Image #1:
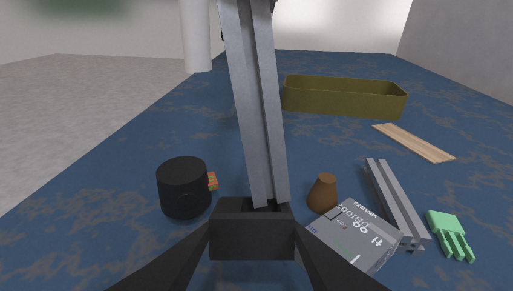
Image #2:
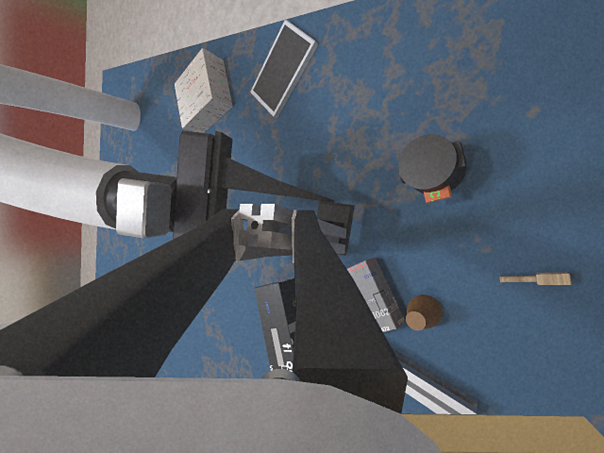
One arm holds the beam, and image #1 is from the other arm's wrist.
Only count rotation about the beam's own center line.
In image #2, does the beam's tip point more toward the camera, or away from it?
Away
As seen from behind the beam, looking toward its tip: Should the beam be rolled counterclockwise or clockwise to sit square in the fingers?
Counterclockwise
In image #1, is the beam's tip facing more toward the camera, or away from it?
Away
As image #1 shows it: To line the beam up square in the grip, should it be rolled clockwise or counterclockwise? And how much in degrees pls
Counterclockwise, 5°
